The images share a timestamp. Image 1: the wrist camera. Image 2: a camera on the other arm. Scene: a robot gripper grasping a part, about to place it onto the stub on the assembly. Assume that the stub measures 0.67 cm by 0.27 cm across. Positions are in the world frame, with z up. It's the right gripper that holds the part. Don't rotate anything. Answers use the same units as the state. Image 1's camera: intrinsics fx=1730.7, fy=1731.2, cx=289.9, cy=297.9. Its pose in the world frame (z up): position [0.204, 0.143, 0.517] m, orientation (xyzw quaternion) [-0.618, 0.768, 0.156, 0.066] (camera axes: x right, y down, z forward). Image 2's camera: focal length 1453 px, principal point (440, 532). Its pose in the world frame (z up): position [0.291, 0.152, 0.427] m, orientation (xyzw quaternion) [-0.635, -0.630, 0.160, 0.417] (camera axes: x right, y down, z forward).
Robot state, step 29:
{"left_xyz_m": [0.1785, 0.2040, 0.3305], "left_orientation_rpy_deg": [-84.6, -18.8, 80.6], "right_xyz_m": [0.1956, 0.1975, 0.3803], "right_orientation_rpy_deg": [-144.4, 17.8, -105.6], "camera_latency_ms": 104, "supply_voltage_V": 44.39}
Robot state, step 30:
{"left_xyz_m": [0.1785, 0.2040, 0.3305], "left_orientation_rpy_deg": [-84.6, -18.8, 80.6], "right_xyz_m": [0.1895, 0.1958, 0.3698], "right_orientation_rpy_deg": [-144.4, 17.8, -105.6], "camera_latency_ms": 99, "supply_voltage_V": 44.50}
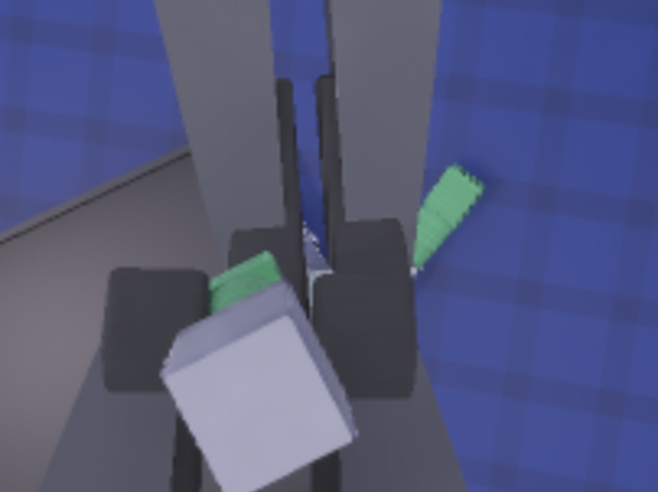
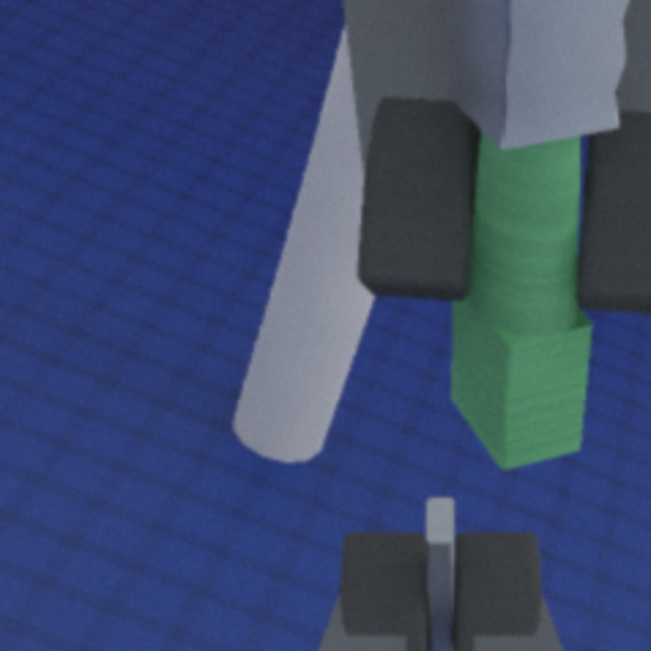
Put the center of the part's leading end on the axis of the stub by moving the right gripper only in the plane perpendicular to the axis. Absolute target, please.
[0.1888, 0.1893, 0.3676]

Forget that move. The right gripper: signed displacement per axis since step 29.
[-0.0061, -0.0017, -0.0105]

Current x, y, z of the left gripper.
[0.1785, 0.2040, 0.3305]
